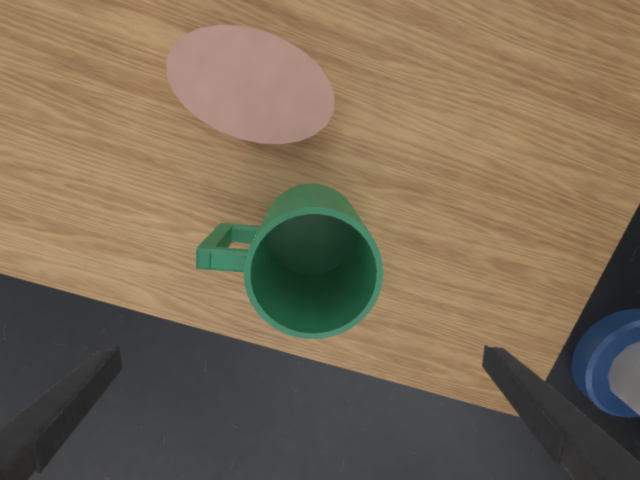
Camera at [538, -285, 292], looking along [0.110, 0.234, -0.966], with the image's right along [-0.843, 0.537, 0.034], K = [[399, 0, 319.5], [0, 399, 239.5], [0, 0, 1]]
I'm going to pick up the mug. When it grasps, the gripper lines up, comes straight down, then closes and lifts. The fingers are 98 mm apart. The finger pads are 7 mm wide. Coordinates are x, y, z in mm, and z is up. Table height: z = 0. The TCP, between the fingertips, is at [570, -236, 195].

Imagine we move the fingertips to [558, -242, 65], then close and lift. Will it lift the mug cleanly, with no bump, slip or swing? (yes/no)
no
